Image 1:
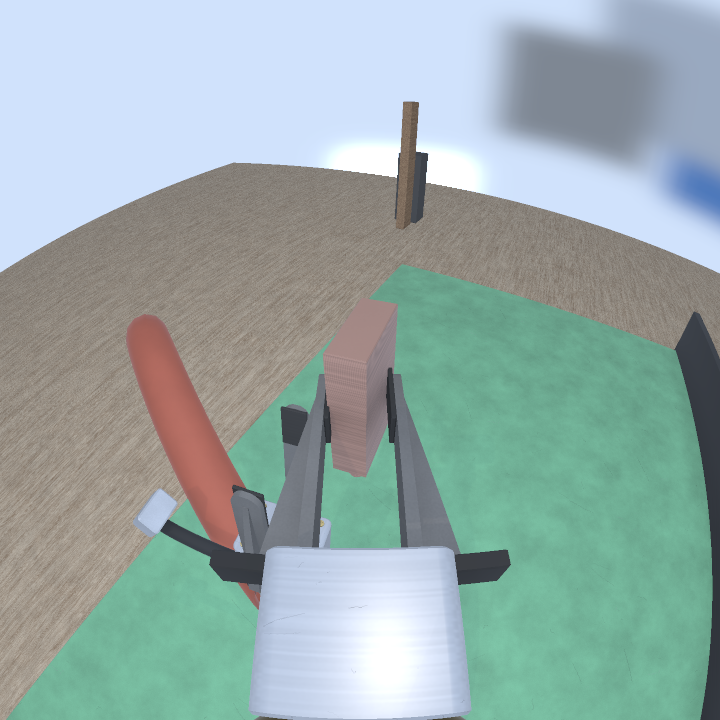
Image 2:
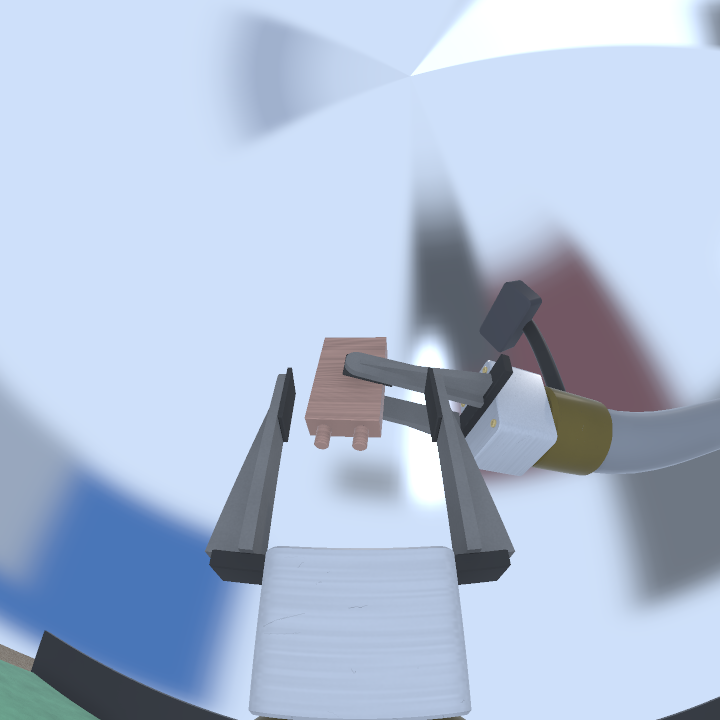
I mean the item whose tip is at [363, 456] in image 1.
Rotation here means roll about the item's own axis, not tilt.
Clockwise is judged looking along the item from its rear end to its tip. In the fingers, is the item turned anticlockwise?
no

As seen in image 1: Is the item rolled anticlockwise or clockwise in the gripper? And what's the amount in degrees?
19 degrees clockwise

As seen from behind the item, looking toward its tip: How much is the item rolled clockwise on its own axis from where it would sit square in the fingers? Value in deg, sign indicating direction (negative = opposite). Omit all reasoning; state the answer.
19

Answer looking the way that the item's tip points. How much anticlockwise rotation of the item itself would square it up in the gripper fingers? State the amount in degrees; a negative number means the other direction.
19
